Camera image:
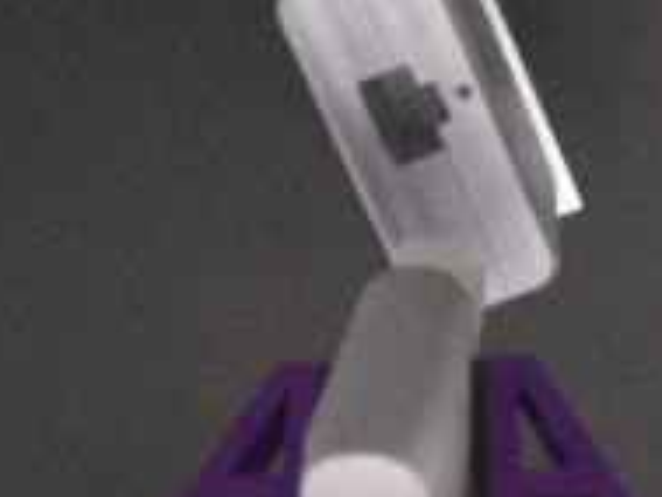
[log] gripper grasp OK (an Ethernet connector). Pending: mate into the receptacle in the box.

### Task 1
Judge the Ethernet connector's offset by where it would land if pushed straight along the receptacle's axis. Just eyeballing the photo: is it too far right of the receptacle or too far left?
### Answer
It's too far right.

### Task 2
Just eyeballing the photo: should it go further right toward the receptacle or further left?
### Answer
It should go further left.

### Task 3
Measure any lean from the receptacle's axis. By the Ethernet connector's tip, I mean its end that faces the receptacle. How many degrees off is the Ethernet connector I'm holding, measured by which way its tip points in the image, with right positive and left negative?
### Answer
2°

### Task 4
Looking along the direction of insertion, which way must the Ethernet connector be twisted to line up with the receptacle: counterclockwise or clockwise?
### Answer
counterclockwise

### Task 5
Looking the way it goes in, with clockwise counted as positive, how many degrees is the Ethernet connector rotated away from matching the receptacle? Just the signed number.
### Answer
+19

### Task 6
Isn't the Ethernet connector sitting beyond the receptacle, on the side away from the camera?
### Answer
Yes

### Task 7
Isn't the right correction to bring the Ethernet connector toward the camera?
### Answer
Yes
